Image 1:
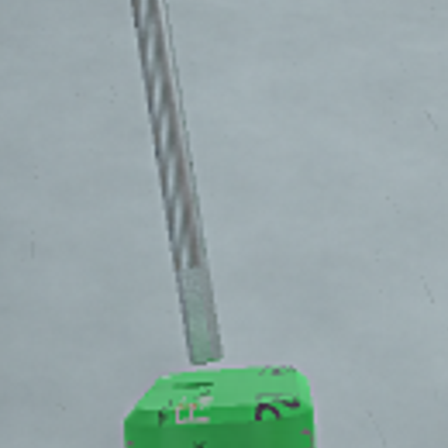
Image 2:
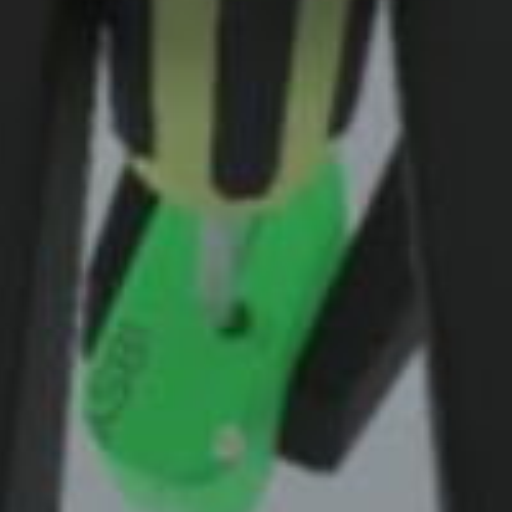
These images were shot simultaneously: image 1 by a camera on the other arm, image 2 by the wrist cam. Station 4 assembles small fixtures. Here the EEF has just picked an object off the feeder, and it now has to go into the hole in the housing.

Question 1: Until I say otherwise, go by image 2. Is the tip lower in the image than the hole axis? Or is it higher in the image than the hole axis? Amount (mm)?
0 mm
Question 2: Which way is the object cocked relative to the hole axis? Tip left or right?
left
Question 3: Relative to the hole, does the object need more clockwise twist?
Yes.
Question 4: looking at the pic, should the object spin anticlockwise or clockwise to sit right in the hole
clockwise
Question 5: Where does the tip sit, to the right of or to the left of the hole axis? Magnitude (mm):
left, 2 mm
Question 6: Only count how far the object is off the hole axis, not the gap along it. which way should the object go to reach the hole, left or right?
right
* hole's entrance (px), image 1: (192, 385)
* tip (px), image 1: (206, 361)
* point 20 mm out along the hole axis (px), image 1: (179, 194)
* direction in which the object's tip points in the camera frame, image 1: [0.16, 0.99, -0.01]
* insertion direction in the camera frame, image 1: [0.07, 1.00, -0.04]
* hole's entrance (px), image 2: (233, 318)
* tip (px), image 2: (214, 312)
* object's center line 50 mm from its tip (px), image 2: (224, 154)
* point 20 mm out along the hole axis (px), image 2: (218, 262)
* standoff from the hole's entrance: 2 mm
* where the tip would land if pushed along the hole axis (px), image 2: (216, 318)
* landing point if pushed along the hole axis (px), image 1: (208, 383)
